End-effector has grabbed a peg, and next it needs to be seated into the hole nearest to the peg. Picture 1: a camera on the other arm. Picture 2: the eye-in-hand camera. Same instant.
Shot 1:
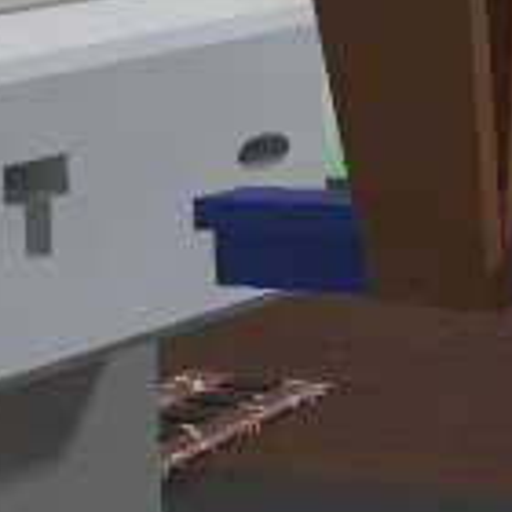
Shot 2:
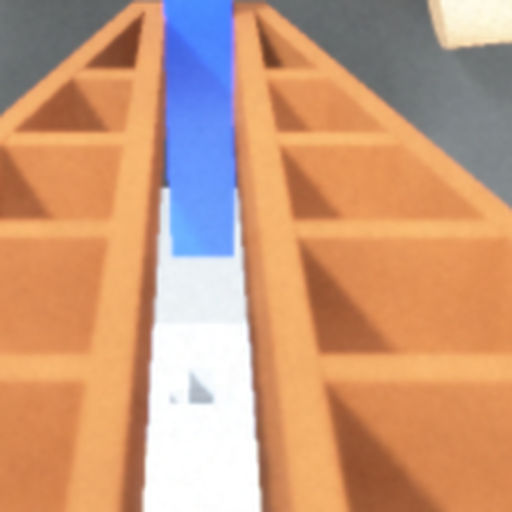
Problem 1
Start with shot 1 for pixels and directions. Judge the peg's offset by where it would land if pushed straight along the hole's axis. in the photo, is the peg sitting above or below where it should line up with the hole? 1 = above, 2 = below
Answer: 2
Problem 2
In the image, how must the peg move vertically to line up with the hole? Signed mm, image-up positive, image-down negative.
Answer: +0.7 mm
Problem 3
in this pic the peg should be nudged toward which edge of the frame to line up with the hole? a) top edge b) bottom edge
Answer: a
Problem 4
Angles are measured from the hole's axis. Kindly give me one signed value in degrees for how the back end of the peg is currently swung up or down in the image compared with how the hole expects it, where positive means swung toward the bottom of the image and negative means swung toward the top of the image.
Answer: -3.0°
